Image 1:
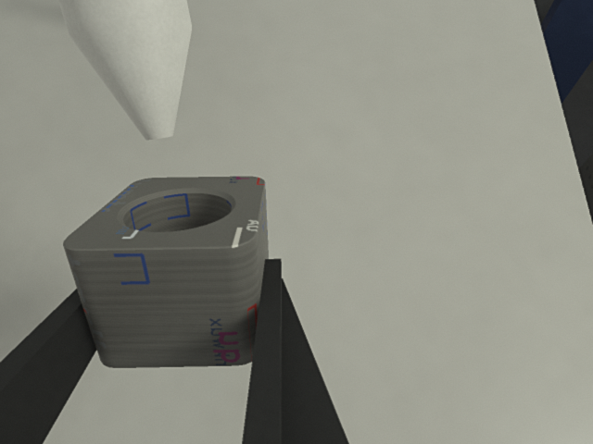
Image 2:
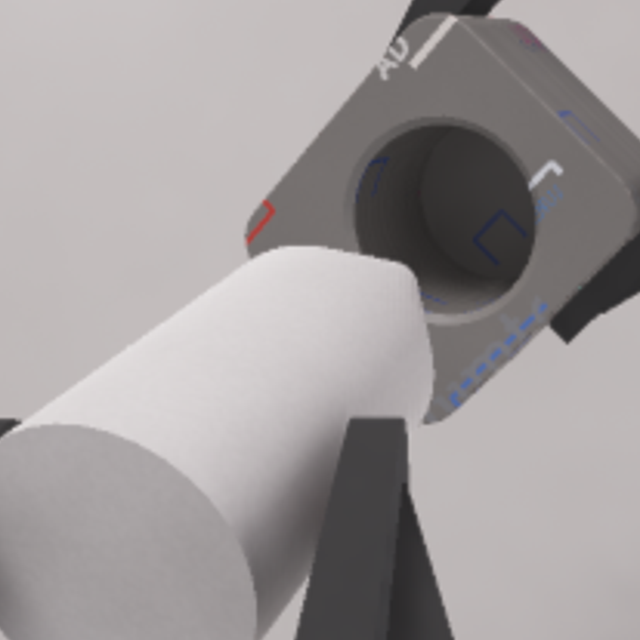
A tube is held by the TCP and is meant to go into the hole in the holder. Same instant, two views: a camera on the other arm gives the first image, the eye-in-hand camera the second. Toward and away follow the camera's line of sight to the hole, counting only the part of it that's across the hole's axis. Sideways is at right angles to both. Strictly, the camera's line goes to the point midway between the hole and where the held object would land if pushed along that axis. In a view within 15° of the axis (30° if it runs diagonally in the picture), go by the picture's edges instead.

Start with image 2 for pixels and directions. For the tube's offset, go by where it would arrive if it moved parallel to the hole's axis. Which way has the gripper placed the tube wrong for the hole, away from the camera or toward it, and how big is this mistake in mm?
Away from the camera, 3 mm.

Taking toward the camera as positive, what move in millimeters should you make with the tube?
3 mm

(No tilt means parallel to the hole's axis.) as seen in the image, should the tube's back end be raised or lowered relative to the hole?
it should be raised.

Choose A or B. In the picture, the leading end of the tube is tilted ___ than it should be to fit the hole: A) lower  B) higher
B

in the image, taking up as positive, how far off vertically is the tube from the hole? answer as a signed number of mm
-5 mm

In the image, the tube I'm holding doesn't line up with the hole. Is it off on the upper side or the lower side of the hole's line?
lower
